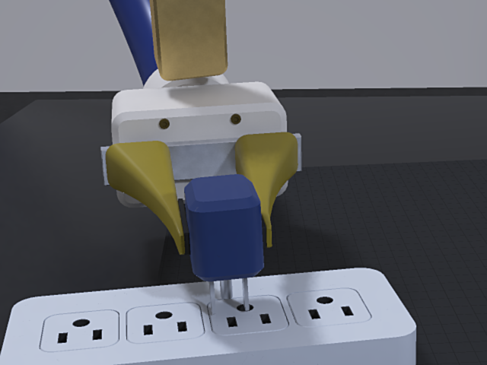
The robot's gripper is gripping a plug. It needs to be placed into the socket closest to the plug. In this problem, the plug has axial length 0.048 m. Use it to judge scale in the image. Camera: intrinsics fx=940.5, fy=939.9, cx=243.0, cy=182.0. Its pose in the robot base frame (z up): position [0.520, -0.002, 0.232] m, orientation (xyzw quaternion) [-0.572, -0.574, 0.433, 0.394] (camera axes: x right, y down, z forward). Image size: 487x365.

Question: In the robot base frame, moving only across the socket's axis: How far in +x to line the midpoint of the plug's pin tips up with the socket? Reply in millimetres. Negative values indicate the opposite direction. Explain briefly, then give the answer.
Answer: Move right ≈ 6.9 mm, along [-0.06, 1.00, 0.00]
Move away from the camera ≈ -7.3 mm, along [-1.00, -0.06, 0.00]
x: 6.9 × -0.06 + -7.3 × -1.0 = 6.9 mm
Answer: 6.9
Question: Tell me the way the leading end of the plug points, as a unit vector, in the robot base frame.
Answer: [0.01, 0.01, -1.00]
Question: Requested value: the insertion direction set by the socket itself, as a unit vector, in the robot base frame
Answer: [0.00, 0.00, -1.00]
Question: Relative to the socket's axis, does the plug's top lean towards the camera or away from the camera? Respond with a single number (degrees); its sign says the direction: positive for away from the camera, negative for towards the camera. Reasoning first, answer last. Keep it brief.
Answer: If it were straight, the plug would be seen about 64° from end-on
It's seen about 65° from end-on
Its top leans 65 - 64 = 1° away from the camera, so its leading end points towards the camera
Answer: 1
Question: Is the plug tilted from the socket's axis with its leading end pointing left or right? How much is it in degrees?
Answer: 1° right
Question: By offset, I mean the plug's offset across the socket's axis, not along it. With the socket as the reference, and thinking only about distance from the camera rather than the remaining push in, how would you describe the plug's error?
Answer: Further from the camera than the target
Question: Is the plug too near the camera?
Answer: No
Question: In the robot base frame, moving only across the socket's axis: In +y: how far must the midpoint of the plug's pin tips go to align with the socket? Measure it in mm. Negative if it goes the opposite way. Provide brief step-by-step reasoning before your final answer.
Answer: Move right ≈ 6.9 mm, along [-0.06, 1.00, 0.00]
Move away from the camera ≈ -7.3 mm, along [-1.00, -0.06, 0.00]
y: 6.9 × 1.0 + -7.3 × -0.06 = 7.3 mm
Answer: 7.3
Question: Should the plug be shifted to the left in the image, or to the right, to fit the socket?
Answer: It should be shifted to the right.
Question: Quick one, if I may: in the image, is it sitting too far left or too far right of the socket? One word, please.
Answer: left
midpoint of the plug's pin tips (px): (228, 303)
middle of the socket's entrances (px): (247, 314)
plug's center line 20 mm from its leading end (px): (225, 256)
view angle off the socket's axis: 64°
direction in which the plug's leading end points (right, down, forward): [0.06, 0.95, 0.30]
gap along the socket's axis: 1.3 mm
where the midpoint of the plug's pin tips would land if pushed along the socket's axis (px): (228, 306)
